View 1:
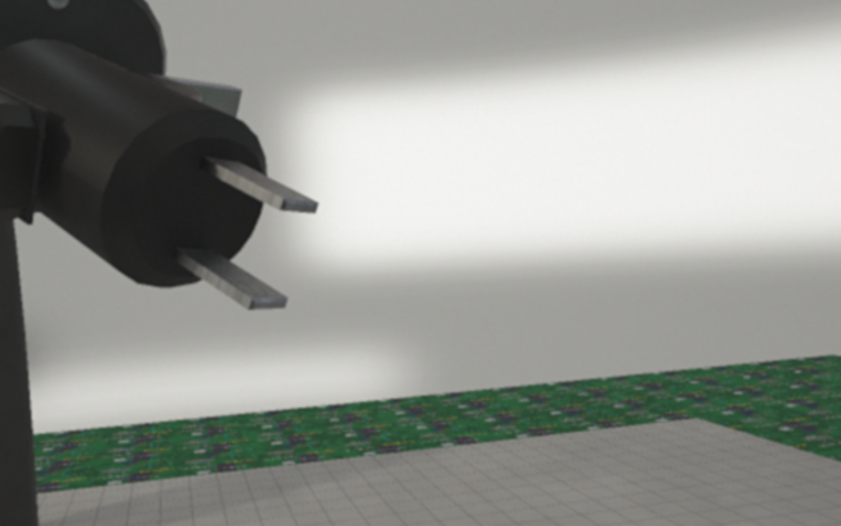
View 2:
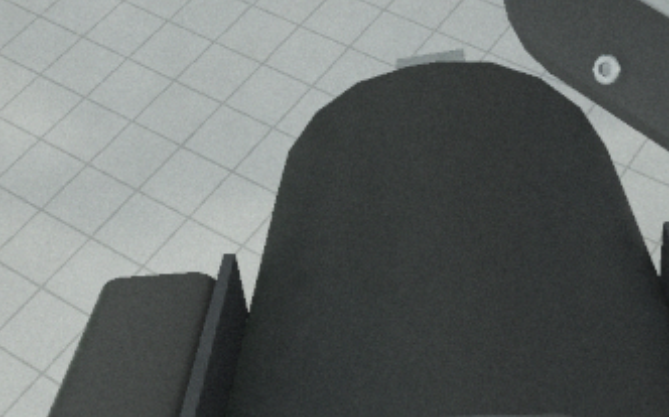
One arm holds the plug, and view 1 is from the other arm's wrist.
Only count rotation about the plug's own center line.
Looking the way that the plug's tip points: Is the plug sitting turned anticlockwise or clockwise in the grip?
Anticlockwise
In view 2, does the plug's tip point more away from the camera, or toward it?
Away
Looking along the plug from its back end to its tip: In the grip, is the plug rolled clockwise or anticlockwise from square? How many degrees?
5° anticlockwise
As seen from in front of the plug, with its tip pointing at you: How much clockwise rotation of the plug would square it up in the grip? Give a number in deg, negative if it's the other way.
-5
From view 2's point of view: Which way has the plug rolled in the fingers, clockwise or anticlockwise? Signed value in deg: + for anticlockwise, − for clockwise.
5
